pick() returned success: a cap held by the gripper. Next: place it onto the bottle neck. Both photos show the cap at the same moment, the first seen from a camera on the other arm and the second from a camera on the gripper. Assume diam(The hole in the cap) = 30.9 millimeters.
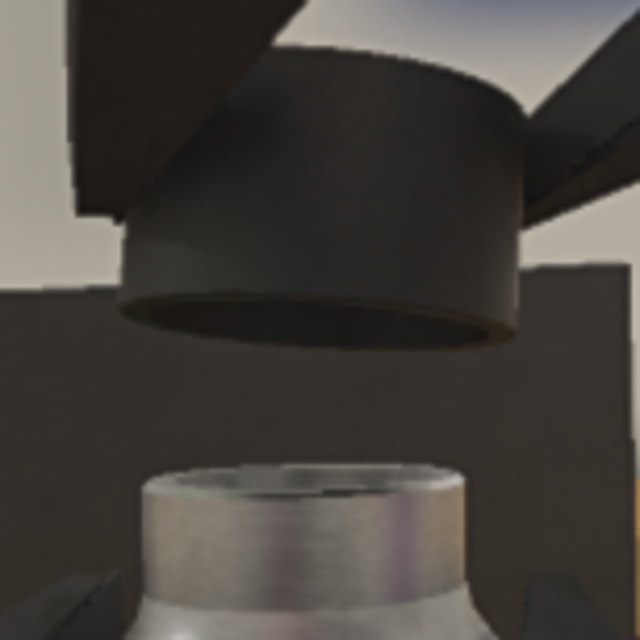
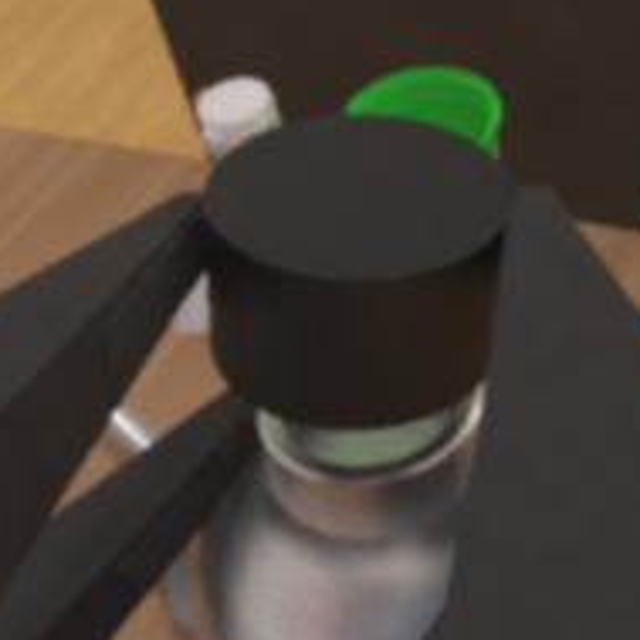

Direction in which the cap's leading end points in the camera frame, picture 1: [-0.04, 0.99, -0.12]
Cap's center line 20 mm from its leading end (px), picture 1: [333, 113]
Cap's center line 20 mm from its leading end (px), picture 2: [361, 192]
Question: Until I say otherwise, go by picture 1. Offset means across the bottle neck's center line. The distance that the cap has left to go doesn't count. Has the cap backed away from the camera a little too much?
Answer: No
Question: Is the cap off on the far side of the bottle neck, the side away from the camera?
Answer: No
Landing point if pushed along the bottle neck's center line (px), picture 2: [369, 411]
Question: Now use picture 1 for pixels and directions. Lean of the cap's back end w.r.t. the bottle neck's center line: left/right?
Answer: Right
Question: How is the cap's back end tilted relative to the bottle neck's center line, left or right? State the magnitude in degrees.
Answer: Right, 4 degrees
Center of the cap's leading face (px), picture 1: [320, 327]
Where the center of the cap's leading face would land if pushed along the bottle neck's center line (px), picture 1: [322, 478]
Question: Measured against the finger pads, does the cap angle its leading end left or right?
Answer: Left
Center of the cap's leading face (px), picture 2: [357, 330]
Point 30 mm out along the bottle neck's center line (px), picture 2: [345, 208]
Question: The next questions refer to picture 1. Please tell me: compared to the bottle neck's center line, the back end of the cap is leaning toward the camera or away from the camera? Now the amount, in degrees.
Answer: Away, 7 degrees
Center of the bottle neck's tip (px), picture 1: [305, 476]
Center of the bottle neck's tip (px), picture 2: [370, 392]
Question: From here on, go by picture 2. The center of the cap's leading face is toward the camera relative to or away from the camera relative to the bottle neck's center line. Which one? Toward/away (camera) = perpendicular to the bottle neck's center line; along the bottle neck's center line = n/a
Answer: Toward
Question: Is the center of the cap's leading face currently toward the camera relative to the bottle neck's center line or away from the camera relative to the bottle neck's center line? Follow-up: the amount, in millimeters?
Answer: Toward, 3.2 mm
